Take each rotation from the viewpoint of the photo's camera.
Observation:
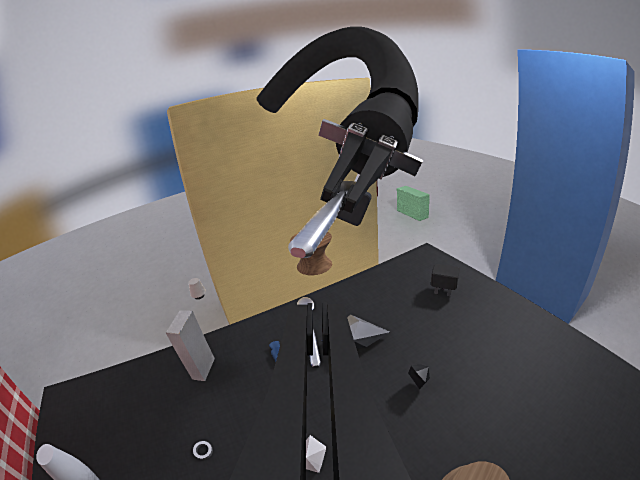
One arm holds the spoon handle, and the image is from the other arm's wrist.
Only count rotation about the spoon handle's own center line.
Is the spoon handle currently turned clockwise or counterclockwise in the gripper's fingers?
counterclockwise
